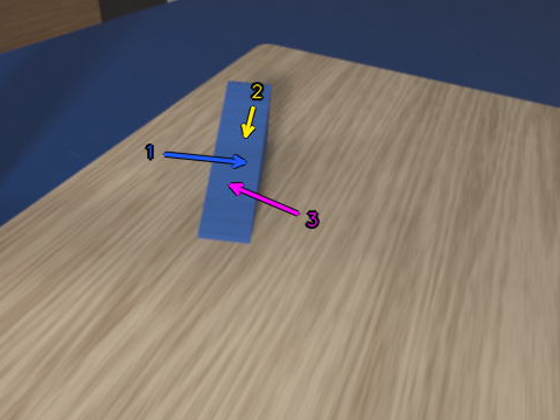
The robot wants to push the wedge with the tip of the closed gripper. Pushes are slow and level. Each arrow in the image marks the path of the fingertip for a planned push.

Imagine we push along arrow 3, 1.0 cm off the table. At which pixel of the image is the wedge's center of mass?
(241, 152)

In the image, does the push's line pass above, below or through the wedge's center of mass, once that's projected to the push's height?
Below it

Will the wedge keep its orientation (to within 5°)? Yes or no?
No
